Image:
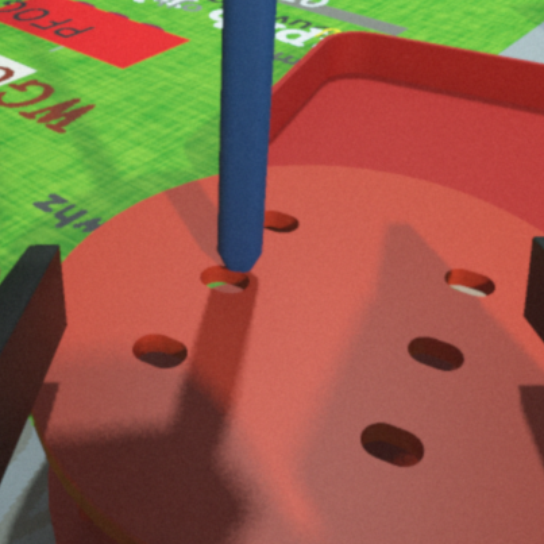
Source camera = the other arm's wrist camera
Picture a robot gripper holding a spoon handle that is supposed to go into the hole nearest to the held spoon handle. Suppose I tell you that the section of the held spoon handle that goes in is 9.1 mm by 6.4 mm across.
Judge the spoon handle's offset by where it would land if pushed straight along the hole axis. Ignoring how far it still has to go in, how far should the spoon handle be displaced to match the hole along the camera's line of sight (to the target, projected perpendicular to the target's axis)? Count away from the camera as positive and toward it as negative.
-2.3 mm

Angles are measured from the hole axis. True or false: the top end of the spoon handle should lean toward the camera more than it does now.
True

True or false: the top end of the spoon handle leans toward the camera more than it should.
False

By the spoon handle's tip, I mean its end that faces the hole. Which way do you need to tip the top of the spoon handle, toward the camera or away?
toward

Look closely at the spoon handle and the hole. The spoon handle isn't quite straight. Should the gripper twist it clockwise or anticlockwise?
clockwise

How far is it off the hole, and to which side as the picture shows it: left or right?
2.8 mm to the right
